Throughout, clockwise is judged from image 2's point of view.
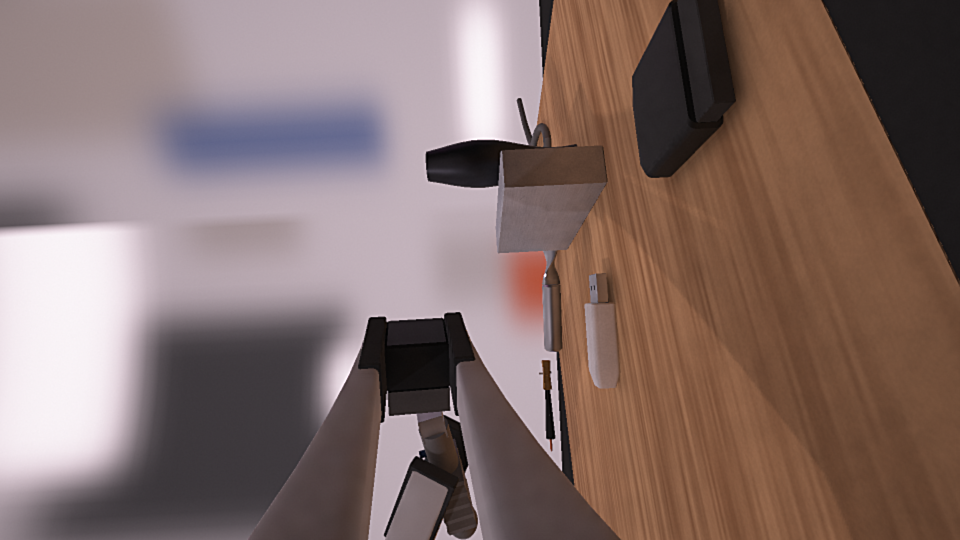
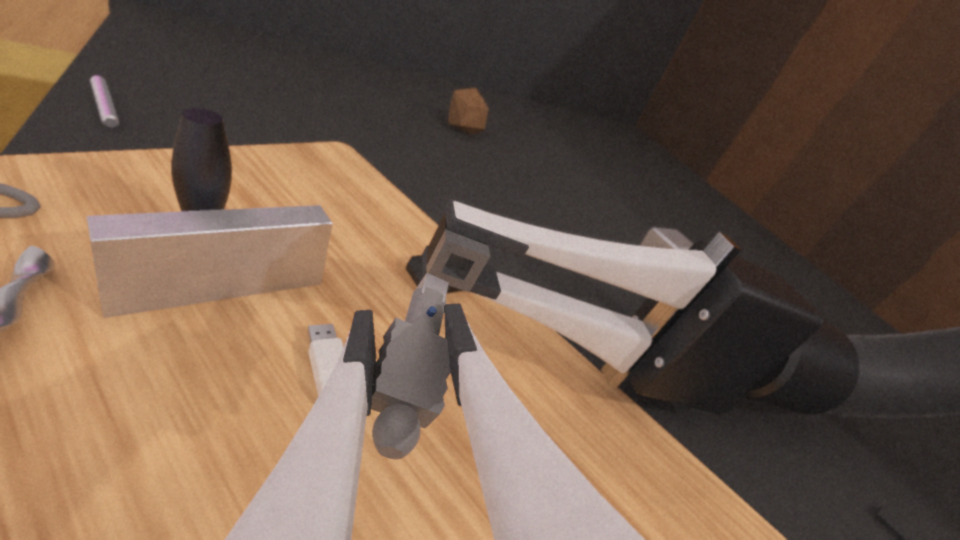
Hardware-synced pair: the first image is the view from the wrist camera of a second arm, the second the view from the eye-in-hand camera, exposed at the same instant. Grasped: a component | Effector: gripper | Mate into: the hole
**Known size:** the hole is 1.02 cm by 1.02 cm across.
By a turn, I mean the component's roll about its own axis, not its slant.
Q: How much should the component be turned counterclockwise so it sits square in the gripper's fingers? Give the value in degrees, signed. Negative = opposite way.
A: 25
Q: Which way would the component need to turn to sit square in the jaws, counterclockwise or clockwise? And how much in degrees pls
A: Counterclockwise, 25 degrees
